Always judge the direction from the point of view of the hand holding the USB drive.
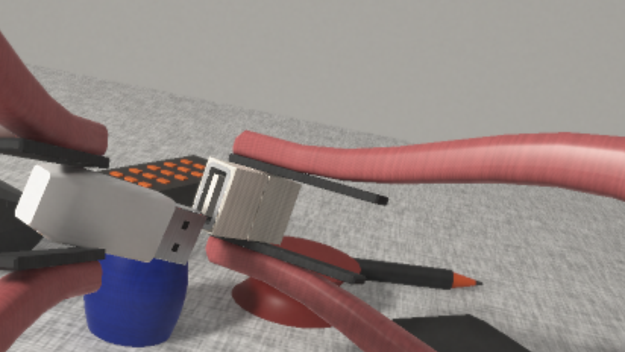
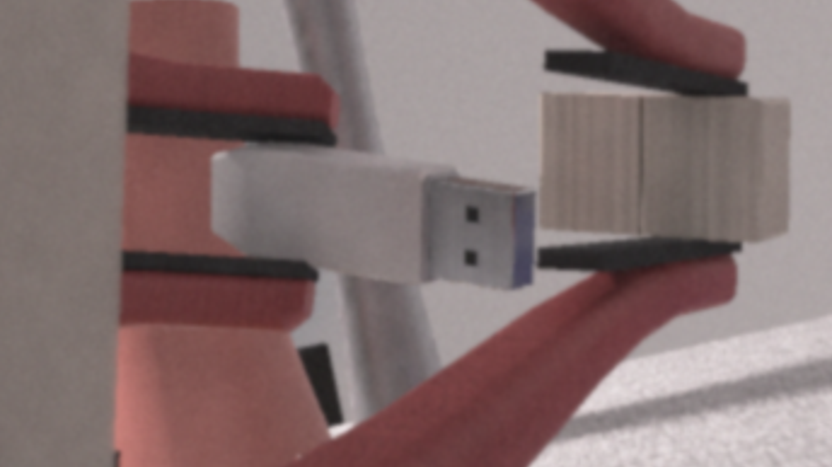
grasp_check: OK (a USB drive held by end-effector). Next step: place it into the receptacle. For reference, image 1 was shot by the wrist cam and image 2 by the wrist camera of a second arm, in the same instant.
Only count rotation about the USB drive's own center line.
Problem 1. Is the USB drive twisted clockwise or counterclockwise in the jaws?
clockwise
